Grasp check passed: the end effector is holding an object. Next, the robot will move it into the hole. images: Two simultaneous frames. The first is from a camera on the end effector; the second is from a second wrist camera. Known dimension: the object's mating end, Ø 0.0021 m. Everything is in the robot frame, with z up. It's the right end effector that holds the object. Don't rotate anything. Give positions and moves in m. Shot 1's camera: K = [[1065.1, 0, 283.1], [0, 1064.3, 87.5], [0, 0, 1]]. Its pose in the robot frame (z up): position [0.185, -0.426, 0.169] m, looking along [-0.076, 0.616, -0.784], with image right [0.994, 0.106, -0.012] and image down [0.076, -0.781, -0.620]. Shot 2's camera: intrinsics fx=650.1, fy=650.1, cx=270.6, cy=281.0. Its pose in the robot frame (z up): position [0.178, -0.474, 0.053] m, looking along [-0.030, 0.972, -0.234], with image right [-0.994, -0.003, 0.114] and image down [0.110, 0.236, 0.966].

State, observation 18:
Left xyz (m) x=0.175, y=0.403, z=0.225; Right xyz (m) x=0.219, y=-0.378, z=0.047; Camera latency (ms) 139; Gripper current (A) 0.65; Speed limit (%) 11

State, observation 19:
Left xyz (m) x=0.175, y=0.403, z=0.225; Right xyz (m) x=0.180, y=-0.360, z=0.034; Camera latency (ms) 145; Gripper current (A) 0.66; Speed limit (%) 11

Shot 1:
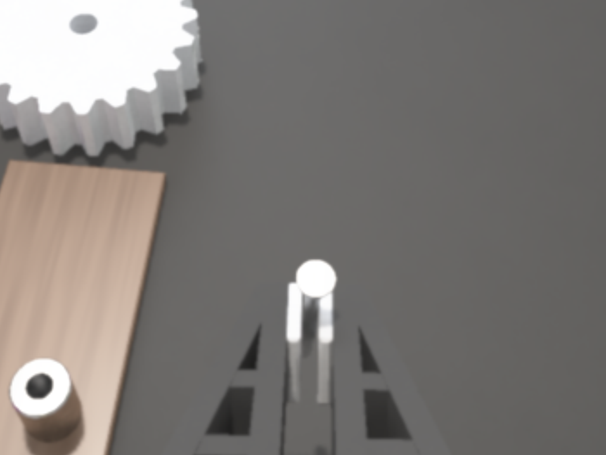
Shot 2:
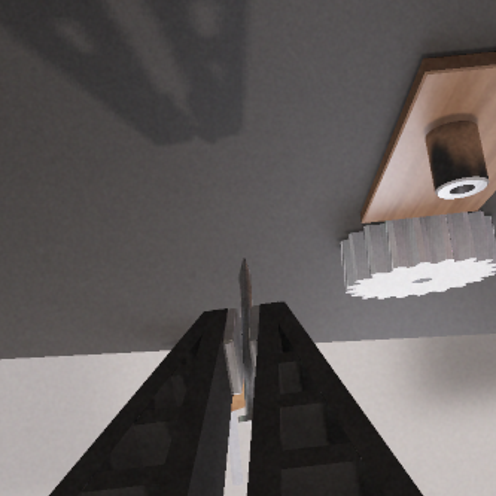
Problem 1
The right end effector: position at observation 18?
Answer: x=0.219, y=-0.378, z=0.047
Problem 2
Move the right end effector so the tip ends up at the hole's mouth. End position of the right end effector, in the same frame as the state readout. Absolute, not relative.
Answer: x=0.140, y=-0.366, z=0.027
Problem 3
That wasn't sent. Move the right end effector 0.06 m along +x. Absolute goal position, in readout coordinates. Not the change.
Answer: x=0.240, y=-0.360, z=0.034
